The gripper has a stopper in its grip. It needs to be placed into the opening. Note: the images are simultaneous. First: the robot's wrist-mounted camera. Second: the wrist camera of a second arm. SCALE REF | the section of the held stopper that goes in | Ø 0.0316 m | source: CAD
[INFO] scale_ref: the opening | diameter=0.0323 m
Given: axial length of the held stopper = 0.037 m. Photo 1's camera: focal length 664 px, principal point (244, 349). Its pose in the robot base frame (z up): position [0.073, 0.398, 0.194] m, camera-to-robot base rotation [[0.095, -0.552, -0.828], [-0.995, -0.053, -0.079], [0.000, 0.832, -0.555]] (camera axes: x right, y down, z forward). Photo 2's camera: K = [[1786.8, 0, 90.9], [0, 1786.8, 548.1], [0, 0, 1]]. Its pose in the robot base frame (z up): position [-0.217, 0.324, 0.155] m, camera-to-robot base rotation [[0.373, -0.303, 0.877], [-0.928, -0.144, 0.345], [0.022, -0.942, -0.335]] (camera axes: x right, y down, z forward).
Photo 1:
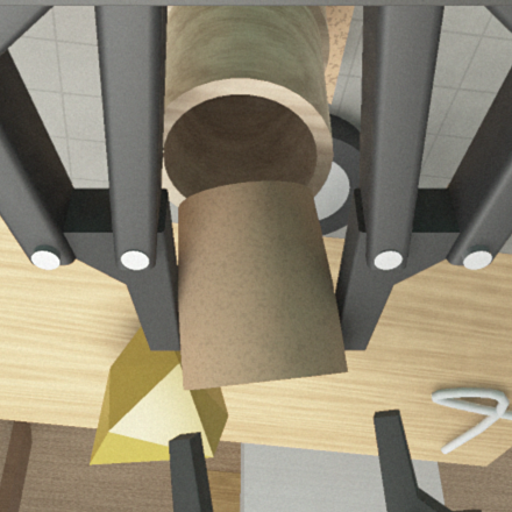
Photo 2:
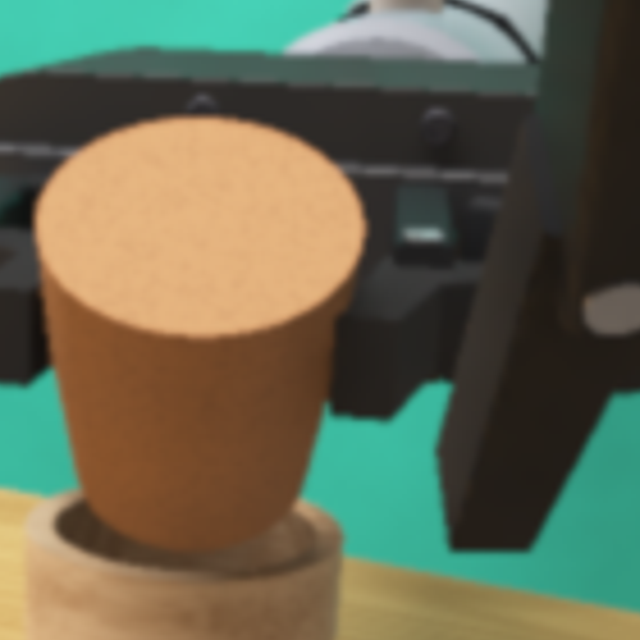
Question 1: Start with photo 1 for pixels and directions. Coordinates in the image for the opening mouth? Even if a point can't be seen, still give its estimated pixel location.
(240, 161)
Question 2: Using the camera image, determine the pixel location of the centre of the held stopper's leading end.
(245, 202)
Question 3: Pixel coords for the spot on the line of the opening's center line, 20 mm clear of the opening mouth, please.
(239, 231)
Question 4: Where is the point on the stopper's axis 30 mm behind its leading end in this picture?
(261, 347)
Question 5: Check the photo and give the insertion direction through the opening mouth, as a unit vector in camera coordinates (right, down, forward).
[0.00, -0.83, 0.55]
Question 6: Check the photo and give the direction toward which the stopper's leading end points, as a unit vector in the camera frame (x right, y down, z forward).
[-0.11, -0.99, 0.05]
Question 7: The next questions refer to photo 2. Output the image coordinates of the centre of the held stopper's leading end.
(191, 460)
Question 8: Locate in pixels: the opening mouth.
(184, 526)
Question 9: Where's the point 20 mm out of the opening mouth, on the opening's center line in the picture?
(191, 366)
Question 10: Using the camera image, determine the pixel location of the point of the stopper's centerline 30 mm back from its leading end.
(197, 271)
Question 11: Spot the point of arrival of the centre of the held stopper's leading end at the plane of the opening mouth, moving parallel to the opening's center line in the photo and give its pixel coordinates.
(187, 534)
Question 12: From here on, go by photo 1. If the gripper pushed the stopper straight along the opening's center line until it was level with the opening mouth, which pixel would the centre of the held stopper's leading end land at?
(245, 171)
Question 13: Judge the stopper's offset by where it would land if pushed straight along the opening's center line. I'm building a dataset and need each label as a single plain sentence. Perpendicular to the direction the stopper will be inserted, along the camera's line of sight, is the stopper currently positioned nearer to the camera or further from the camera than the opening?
It is positioned further from the camera.
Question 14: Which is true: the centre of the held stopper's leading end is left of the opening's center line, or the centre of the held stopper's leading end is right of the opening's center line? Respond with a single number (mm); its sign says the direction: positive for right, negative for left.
1.1
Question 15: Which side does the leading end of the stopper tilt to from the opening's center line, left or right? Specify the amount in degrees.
left, 6 degrees
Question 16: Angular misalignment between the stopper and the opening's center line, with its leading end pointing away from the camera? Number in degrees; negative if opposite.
-31
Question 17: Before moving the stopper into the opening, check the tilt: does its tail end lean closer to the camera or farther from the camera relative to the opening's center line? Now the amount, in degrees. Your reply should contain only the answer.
farther, 31 degrees
